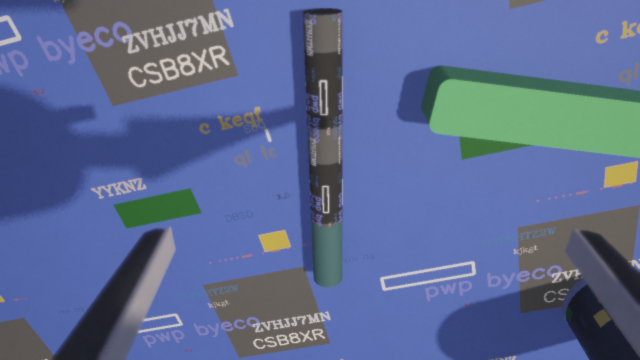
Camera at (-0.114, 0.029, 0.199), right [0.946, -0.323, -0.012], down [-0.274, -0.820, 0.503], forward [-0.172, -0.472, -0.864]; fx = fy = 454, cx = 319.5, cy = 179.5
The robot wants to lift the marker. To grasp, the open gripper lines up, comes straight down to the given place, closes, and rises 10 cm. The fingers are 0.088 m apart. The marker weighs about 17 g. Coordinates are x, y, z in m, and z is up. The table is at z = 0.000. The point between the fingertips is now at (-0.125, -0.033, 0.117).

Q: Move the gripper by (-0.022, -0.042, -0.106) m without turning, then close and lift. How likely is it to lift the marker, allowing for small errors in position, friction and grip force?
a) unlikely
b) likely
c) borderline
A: c

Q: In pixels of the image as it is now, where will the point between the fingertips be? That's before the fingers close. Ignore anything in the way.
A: (330, 181)

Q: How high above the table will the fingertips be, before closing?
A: 0.011 m

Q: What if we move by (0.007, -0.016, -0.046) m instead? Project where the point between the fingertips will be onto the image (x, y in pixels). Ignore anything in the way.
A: (393, 184)

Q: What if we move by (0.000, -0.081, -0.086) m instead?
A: (401, 258)
